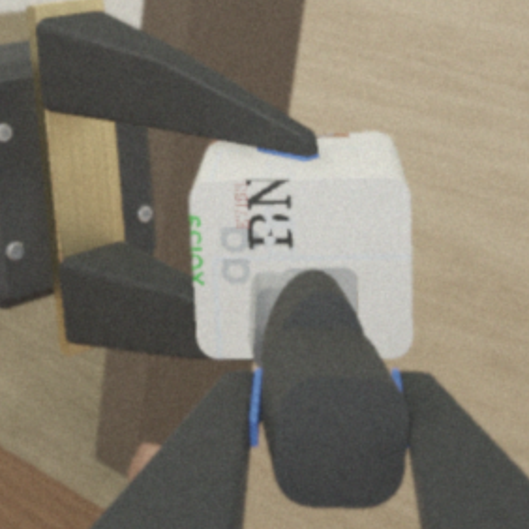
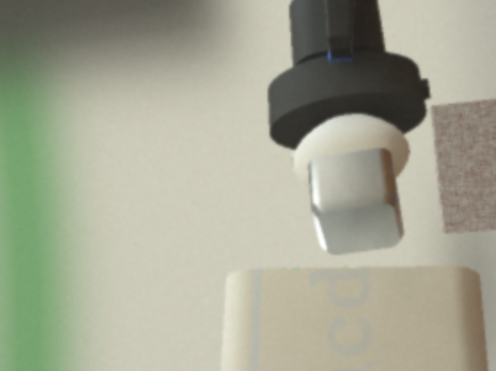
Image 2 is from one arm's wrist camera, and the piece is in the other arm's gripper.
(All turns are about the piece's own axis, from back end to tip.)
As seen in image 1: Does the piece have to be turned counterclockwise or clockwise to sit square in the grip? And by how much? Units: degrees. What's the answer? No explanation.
counterclockwise, 5 deg
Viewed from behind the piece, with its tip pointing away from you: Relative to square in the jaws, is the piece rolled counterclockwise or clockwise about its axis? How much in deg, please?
clockwise, 5 deg
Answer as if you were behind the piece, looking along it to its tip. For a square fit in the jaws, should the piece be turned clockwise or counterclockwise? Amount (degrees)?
counterclockwise, 5 deg
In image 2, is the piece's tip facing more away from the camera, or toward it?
toward
